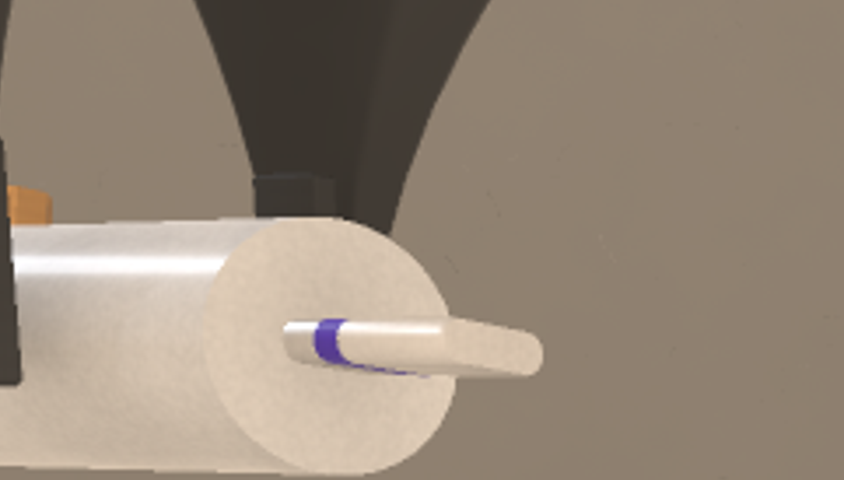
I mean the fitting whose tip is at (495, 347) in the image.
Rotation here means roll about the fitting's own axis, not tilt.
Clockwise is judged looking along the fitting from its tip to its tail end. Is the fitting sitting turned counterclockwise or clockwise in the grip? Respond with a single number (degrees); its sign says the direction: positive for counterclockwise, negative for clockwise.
-7.6
